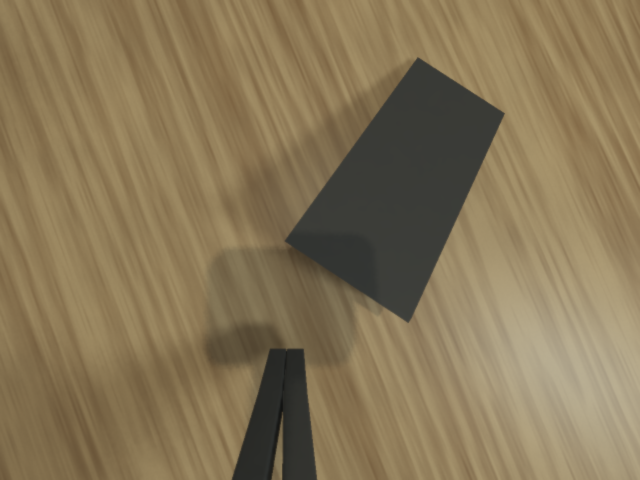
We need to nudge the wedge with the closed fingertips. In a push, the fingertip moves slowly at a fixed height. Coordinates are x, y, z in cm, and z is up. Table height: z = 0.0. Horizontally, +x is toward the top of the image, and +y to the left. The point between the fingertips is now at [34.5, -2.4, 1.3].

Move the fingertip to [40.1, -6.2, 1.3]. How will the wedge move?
It slides along with almost no turn.

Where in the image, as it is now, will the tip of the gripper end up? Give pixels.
[371, 228]

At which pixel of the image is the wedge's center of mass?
[388, 201]

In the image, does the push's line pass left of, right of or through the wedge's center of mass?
Through it
